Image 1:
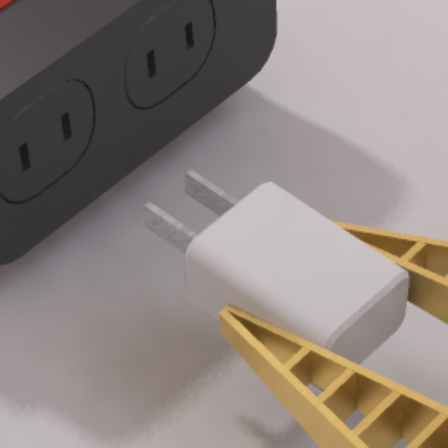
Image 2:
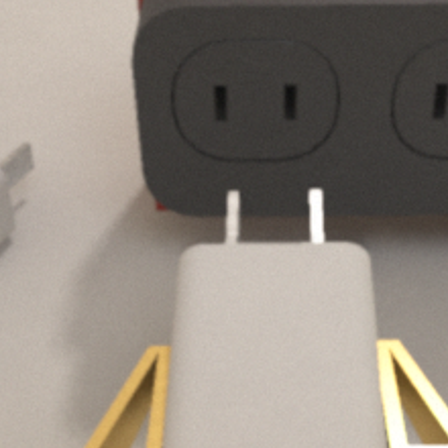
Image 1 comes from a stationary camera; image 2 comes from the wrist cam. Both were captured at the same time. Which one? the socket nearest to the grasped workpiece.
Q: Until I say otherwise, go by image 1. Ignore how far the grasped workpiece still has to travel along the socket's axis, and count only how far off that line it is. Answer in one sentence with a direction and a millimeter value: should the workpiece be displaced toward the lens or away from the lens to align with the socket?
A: It should be displaced 3 mm toward the lens.

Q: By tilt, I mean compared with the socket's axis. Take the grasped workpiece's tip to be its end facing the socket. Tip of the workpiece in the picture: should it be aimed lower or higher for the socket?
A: lower

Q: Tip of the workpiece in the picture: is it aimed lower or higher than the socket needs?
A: higher

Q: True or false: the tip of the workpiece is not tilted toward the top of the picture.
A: False

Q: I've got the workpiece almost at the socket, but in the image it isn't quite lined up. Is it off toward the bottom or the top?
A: top

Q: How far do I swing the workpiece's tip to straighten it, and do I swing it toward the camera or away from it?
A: 6°, away from the camera
